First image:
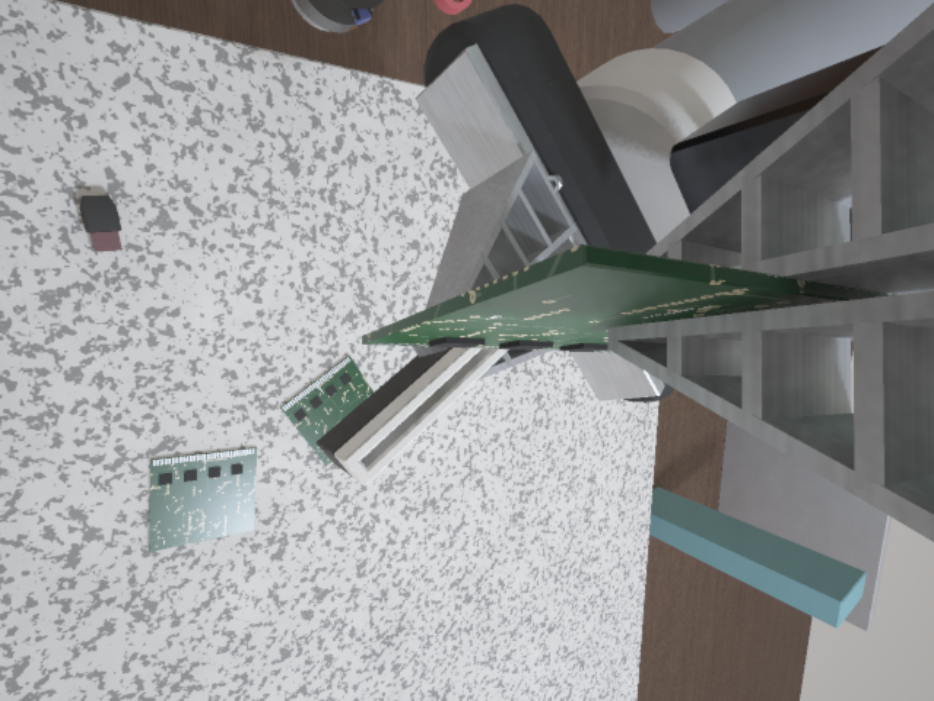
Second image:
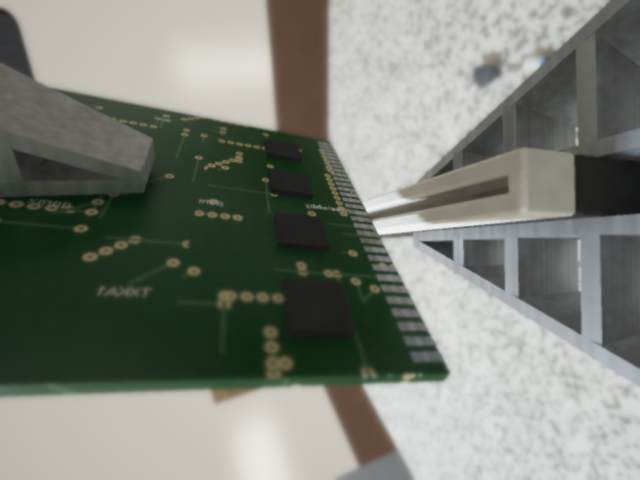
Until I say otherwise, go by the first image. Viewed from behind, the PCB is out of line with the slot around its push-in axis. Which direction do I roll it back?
Counterclockwise

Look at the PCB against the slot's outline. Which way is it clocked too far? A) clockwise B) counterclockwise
A

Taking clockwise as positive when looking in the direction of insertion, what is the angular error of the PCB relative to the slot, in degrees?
39.8°

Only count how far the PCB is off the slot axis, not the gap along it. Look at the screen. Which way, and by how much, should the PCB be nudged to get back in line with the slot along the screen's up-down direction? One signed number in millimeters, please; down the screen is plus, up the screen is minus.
+2.9 mm

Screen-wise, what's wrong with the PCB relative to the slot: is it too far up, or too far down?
It's too far up on the screen.

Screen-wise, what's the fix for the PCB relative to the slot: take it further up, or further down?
Take it further down on the screen.

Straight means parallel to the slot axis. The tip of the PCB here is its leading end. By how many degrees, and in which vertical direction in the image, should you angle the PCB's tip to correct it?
3.7° up

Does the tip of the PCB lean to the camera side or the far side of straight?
It leans to the far side, by 2.8°.

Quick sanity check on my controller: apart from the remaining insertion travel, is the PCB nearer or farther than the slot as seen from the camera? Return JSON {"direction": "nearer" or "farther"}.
{"direction": "farther"}

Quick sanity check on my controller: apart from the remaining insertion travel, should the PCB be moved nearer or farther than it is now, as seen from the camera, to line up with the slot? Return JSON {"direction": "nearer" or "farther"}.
{"direction": "nearer"}
